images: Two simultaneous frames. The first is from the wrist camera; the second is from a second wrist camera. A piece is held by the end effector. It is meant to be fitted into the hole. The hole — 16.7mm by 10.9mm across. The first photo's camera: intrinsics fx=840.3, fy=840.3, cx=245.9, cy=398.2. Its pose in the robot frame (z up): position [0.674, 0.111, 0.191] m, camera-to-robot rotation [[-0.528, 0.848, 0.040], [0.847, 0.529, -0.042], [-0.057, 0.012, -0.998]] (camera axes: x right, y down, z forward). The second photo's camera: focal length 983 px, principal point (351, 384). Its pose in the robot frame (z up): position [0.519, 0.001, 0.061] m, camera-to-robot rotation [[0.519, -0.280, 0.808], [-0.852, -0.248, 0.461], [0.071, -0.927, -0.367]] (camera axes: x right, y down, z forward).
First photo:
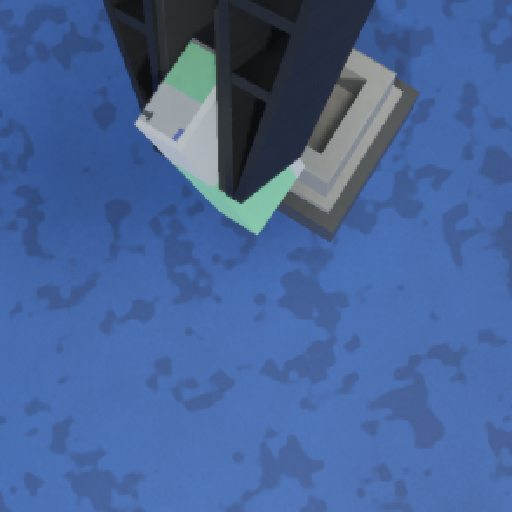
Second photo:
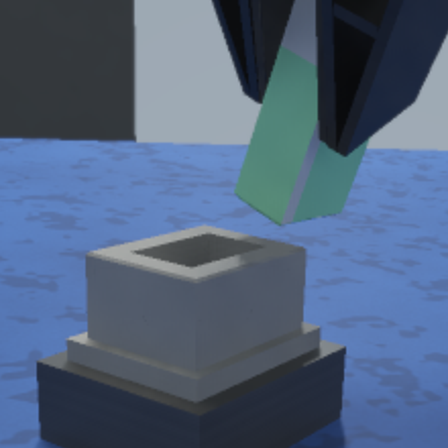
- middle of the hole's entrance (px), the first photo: (320, 102)
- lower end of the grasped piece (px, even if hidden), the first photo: (262, 190)
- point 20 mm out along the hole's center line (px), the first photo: (324, 62)
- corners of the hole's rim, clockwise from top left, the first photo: (319, 51), (367, 80), (321, 154), (273, 125)
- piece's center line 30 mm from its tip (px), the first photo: (203, 116)
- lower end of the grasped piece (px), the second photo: (287, 207)
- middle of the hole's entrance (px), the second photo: (200, 249)
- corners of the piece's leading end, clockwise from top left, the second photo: (239, 199), (295, 191), (332, 215), (278, 225)
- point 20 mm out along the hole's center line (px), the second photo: (203, 100)
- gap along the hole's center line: 3.0 mm
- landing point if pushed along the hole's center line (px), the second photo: (286, 226)
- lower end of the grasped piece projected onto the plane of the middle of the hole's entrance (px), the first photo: (263, 194)

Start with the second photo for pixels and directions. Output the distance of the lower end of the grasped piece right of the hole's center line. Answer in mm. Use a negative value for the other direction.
12.4

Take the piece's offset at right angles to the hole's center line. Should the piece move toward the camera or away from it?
toward

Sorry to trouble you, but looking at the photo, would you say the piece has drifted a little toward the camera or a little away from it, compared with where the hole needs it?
away

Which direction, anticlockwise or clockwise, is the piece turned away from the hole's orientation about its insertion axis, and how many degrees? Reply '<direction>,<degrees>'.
clockwise,3

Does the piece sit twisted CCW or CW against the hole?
It sits twisted 3° CW.

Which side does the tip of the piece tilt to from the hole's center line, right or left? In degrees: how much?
left, 15°

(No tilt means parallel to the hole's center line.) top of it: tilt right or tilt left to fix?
left

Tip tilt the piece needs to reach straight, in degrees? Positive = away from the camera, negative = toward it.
-12°

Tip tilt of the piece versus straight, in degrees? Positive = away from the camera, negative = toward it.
+12°
